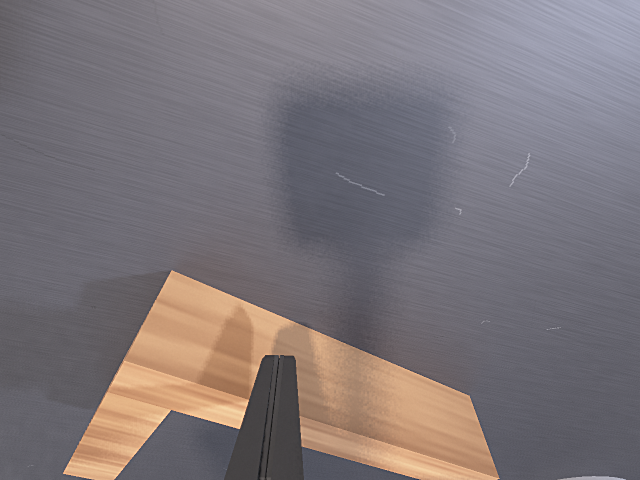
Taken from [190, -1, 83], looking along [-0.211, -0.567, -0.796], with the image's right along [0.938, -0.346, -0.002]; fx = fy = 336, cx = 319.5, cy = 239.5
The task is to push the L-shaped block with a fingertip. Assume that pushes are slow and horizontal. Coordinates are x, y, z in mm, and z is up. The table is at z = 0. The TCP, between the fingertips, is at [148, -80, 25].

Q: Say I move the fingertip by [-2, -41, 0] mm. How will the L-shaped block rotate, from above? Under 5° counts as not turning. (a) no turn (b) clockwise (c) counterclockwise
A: b

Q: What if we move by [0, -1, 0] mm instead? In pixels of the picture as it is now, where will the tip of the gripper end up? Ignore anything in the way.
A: [281, 360]

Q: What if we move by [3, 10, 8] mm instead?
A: [273, 362]
